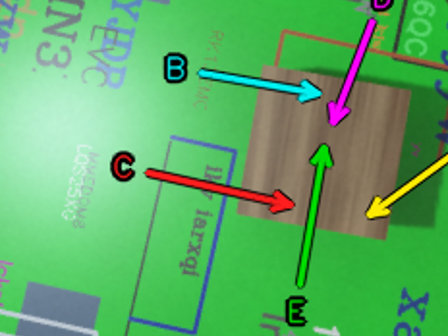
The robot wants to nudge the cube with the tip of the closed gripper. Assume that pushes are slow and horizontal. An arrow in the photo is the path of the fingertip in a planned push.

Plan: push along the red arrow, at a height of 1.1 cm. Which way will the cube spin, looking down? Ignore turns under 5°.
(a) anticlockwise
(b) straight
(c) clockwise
a
